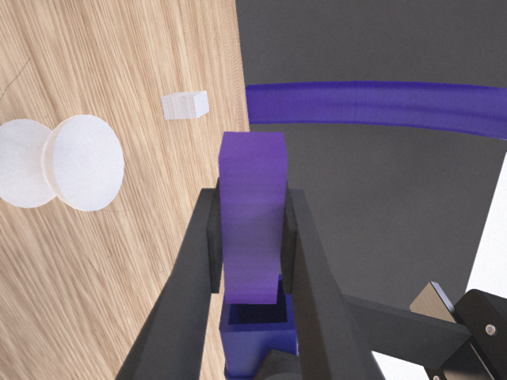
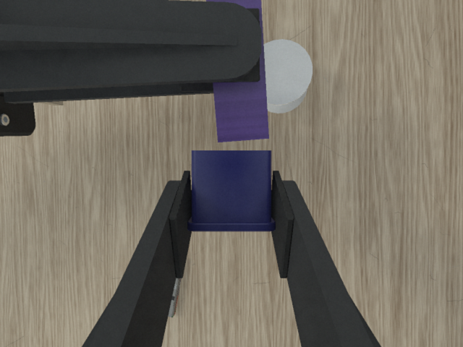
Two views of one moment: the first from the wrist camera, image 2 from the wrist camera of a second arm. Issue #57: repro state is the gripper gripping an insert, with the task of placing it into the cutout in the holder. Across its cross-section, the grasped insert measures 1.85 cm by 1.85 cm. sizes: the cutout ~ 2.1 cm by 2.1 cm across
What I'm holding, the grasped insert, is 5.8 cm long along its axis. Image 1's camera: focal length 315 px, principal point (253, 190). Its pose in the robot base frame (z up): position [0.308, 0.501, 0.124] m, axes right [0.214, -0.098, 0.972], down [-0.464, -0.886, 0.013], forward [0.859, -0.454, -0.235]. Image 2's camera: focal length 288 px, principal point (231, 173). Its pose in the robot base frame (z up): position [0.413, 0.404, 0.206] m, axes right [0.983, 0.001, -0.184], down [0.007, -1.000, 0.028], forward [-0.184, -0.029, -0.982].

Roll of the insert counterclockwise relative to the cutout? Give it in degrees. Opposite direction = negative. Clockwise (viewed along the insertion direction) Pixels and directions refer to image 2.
2
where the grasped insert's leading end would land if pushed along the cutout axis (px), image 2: (241, 152)
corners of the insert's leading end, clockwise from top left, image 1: (228, 266), (273, 266), (276, 304), (225, 303)
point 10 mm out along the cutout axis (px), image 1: (255, 280)
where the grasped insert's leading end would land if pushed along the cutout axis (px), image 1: (252, 292)

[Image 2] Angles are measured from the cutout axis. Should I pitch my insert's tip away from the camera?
No.

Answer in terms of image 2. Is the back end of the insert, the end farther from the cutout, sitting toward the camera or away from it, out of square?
Toward the camera
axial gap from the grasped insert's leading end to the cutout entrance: 4.7 mm
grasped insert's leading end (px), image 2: (241, 139)

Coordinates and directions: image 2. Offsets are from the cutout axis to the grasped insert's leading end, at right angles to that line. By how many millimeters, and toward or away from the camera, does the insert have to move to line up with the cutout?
2.5 mm toward the camera.

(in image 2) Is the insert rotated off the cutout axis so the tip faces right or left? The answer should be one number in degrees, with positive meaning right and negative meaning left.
4

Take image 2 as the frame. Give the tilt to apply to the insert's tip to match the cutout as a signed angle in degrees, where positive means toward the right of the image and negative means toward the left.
-4°
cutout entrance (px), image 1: (258, 300)
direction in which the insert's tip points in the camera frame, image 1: [-0.02, 0.85, 0.53]
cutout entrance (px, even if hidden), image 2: (231, 151)
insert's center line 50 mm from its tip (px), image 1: (252, 169)

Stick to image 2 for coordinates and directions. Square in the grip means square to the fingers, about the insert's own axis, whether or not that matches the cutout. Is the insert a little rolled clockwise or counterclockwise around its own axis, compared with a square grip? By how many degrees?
0 degrees
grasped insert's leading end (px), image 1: (250, 283)
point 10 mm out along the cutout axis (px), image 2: (231, 125)
